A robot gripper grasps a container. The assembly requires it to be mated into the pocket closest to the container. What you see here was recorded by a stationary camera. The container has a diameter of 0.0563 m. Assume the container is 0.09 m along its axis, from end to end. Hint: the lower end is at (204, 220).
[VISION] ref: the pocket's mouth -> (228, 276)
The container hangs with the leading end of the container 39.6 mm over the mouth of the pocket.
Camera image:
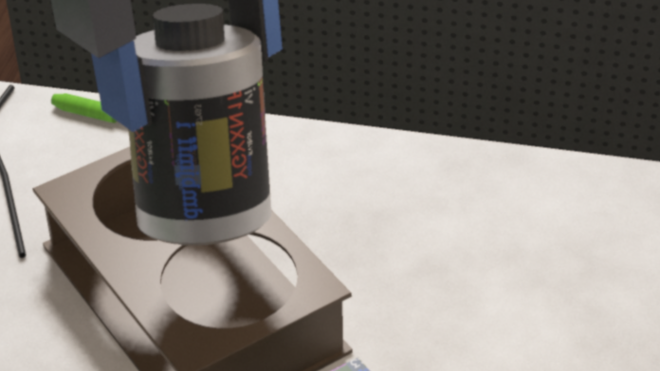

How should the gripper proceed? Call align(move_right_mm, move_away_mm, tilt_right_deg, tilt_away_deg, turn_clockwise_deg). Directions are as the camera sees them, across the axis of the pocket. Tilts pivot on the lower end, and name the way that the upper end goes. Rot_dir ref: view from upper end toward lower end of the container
align(8.1, 4.9, 0, -21, 0)
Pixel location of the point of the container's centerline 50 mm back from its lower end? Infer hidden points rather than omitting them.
(195, 106)
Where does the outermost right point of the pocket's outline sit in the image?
(296, 270)
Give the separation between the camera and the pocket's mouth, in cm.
68.1 cm
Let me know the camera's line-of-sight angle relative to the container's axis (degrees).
68.0 degrees
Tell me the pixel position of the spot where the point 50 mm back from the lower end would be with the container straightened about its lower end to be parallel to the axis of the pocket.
(196, 129)
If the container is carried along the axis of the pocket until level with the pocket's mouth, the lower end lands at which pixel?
(211, 286)
